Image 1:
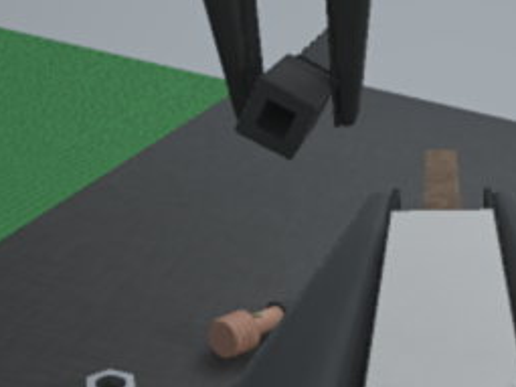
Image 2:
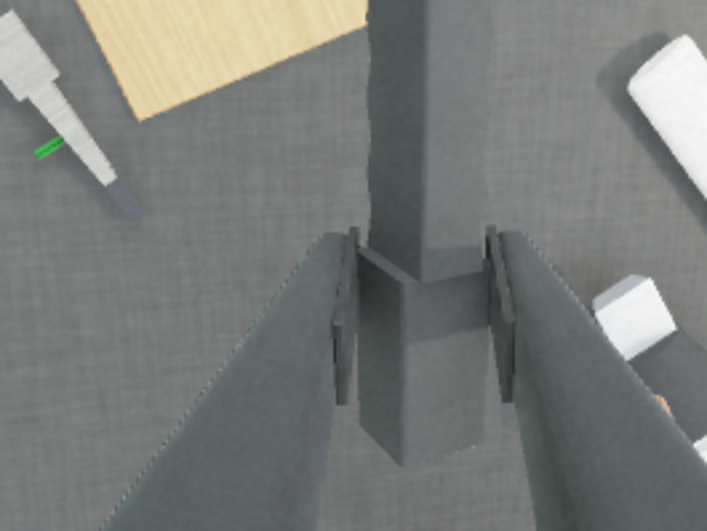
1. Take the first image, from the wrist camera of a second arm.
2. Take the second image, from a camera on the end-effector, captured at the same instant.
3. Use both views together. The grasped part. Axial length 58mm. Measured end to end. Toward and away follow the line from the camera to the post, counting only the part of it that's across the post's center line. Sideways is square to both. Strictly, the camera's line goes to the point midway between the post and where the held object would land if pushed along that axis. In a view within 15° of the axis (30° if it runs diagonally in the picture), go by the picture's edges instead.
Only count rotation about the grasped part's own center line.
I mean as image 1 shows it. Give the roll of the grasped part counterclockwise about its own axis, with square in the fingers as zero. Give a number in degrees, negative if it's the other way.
-30
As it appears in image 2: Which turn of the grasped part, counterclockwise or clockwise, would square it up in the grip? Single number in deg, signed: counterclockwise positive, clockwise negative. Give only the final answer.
-30
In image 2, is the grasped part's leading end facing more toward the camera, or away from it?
away
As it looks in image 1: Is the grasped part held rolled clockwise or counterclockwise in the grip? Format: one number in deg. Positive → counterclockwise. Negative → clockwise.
-30
